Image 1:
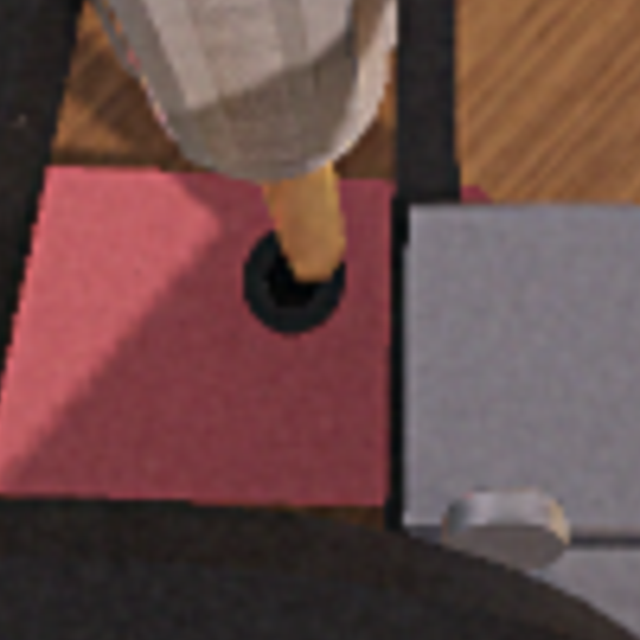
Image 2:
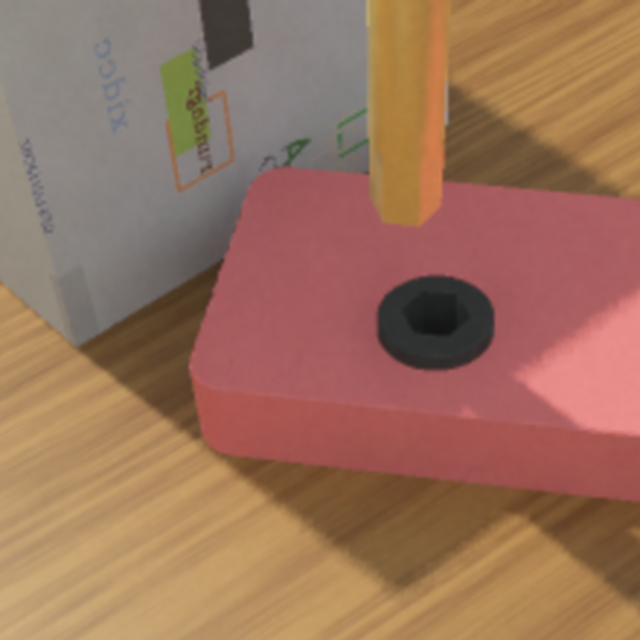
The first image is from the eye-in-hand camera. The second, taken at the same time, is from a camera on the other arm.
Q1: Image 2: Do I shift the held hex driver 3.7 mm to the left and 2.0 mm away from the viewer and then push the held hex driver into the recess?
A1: Not yet. That move goes the wrong way. Swing the held hex driver's top 7 deg away from the viewer, pivoting on its tip. Move the held hex driver 3.7 mm to the right and 2.0 mm away from the viewer. Then push it straight in.

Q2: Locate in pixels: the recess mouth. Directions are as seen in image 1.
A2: (293, 278)

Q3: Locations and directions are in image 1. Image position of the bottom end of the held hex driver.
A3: (315, 250)

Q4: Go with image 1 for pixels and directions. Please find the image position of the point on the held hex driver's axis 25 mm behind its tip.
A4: (305, 209)

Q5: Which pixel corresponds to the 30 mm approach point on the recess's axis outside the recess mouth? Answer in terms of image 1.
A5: (288, 263)

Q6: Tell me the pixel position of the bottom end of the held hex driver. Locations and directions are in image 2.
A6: (405, 204)

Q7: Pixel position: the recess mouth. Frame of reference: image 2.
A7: (435, 313)

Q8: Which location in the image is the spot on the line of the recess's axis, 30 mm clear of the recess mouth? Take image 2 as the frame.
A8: (437, 104)

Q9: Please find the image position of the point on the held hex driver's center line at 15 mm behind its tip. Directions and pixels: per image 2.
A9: (407, 99)

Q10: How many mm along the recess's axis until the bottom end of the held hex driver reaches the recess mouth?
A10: 18.5 mm

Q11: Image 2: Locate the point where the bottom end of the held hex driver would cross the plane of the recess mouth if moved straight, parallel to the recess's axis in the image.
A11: (407, 325)

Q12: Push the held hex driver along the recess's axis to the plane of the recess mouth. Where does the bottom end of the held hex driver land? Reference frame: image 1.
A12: (317, 260)

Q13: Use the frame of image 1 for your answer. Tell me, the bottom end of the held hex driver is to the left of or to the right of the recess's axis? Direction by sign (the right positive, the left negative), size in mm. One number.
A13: 3.4

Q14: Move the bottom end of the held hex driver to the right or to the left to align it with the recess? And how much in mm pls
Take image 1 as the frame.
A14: 3.4 mm left
